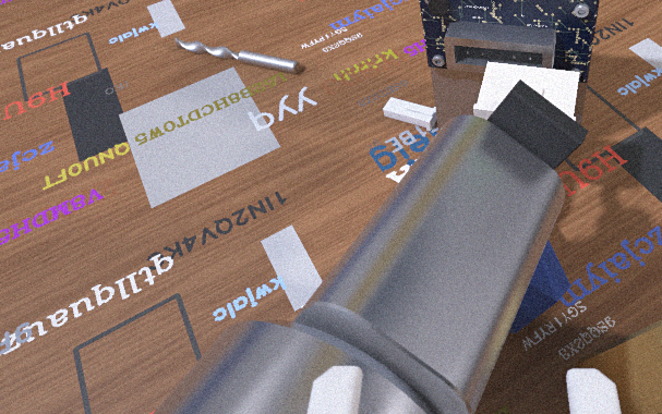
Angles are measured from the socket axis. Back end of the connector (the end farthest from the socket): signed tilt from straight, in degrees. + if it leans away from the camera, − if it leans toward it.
5.7°

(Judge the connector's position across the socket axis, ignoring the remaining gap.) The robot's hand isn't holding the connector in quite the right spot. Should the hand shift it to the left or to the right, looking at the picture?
It should shift it to the left.

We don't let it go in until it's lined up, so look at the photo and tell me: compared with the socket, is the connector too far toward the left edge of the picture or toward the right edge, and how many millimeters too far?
Toward the right edge, 13.9 mm

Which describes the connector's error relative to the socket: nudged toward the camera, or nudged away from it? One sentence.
It's nudged toward the camera.

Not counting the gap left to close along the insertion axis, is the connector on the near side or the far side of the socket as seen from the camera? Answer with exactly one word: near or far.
near

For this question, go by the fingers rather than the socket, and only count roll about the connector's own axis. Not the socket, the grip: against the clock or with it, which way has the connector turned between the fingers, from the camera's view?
against
